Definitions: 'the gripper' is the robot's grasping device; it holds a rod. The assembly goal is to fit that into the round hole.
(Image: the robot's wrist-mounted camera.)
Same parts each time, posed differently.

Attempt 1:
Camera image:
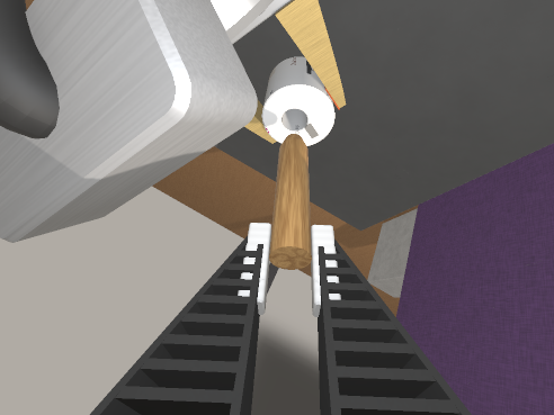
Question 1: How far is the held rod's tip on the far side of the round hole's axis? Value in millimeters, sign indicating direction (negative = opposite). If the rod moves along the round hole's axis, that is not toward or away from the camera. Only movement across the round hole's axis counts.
0

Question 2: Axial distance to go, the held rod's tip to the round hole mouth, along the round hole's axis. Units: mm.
18 mm

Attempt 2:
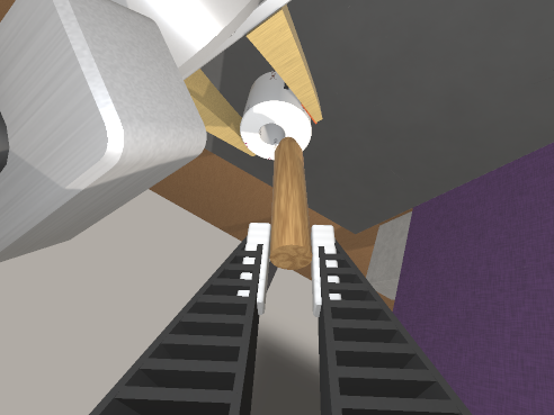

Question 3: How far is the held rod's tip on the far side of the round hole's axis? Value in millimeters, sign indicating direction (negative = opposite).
-6

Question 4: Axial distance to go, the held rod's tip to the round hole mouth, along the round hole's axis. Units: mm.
16 mm

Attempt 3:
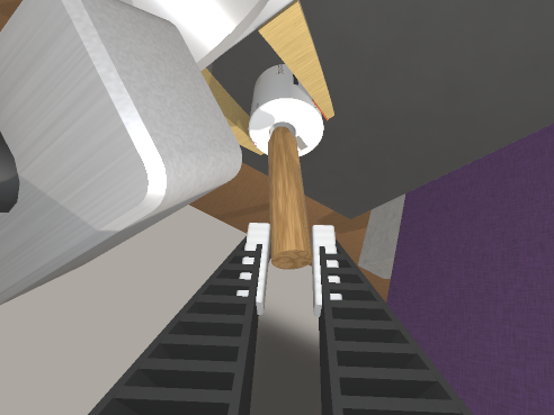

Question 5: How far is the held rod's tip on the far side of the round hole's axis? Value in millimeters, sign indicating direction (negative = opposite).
-8

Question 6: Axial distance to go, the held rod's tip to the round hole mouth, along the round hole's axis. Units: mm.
10 mm

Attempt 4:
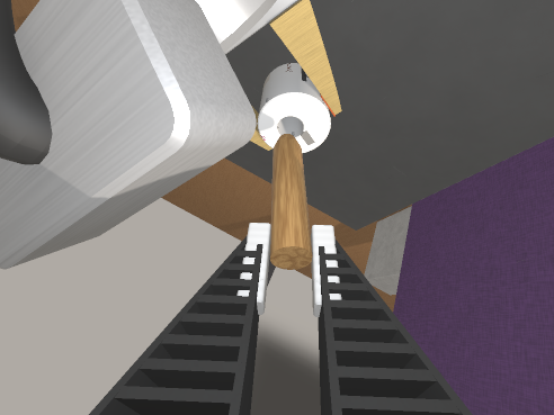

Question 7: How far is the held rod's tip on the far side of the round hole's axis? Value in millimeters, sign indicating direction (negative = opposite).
-3

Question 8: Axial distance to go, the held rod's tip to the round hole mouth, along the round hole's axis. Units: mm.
15 mm

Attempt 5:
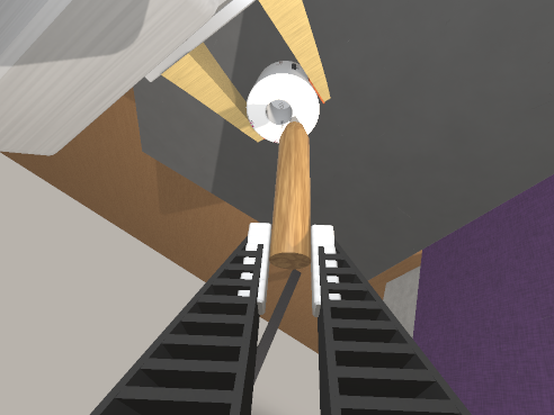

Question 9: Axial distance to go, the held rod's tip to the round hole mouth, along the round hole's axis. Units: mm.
21 mm

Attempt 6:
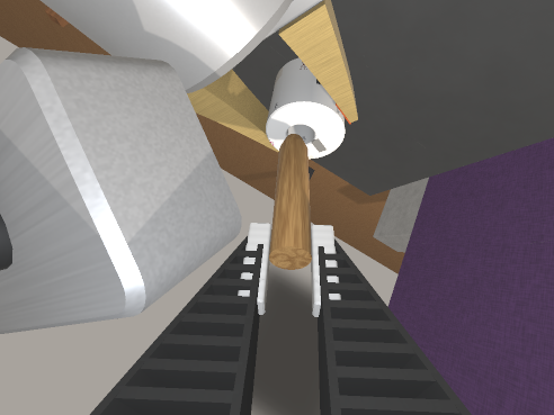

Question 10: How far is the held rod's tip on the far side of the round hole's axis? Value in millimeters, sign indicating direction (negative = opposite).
0

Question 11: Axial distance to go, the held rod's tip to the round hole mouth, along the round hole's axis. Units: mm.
4 mm
